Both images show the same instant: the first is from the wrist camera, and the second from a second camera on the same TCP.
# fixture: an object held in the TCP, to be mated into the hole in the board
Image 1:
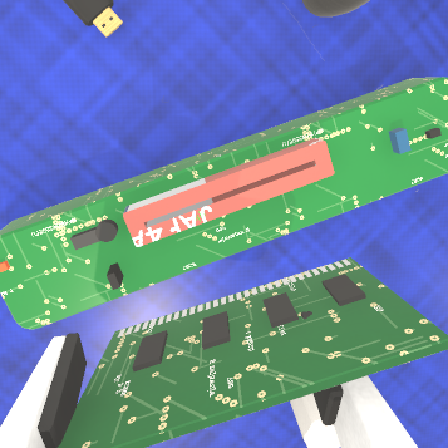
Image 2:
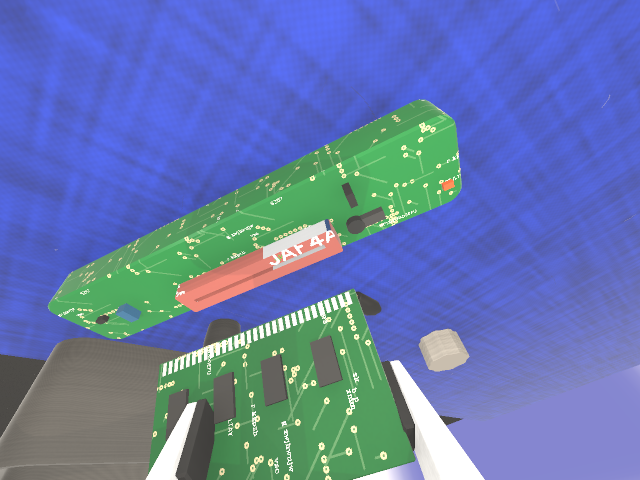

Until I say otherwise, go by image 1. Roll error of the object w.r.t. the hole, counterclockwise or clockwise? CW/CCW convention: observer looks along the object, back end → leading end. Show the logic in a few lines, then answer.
Across its leading end, its midline runs from (120, 332) to (347, 261)
Matched to the hole, that would run from (122, 337) to (345, 255)
So it's rolled about 3° clockwise
Answer: Clockwise

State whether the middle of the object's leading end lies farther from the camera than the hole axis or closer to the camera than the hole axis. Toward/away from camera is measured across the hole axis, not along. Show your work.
Image 1: leading end at (234, 296), hole at (231, 193)
Image 2: leading end at (253, 328), hole at (256, 275)
Let g be the gap along the axis, d the offset away from image 1's camera, and s the offset to the right in image 1
s ≈ -9.3 mm
In image 1 it looks 23.5 mm out along the axis: 0.33 g + 0.94 d + 0.11 s = 23.5
In image 2 it looks 15.2 mm out along the axis: 0.76 g - 0.54 d + 0.37 s = 15.2
Solving: g = 34.5 mm, d = 14.0 mm
Answer: Farther

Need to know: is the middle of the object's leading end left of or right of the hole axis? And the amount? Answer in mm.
Left, 9.3 mm

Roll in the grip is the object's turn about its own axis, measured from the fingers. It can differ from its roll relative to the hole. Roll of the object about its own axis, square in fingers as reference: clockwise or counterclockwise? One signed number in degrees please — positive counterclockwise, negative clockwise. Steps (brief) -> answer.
Across its leading end, its midline runs from (120, 332) to (347, 261)
Square in the fingers, that would run from (115, 302) to (352, 290)
So it's rolled about 14° counterclockwise
Answer: 14

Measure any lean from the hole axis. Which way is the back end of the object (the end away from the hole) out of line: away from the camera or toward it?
Toward it

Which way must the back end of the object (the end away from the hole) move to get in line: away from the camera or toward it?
Away from the camera

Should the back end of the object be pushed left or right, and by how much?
Right, 2°

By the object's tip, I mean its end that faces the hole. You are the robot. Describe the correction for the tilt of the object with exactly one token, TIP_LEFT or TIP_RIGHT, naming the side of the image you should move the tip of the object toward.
TIP_LEFT
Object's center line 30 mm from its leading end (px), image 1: (247, 374)
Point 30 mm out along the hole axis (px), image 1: (248, 228)
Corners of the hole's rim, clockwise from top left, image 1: (145, 222), (313, 160), (314, 165), (147, 227)
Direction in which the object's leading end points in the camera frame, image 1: [-0.03, 0.00, 1.00]
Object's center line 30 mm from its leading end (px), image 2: (265, 458)
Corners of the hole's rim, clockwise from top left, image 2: (194, 299), (322, 245), (324, 248), (198, 301)
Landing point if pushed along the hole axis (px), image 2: (257, 245)
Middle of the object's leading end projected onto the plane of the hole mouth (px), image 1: (219, 238)

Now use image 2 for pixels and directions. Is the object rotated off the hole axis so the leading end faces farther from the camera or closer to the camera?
Closer
